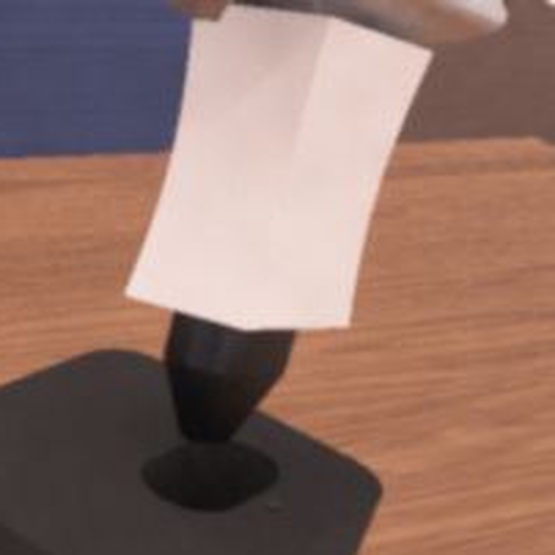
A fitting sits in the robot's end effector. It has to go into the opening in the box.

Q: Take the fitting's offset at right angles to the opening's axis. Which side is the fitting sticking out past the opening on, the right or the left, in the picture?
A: left
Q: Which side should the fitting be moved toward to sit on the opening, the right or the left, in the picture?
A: right
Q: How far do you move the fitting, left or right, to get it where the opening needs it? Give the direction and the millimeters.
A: 2.3 mm right
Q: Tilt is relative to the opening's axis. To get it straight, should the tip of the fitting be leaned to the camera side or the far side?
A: Lean it 15.4° to the far side.
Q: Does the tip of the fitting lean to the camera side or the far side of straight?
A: It leans to the camera side, by 15.4°.
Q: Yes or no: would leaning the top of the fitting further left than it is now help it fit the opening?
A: no
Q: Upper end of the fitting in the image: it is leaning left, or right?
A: left
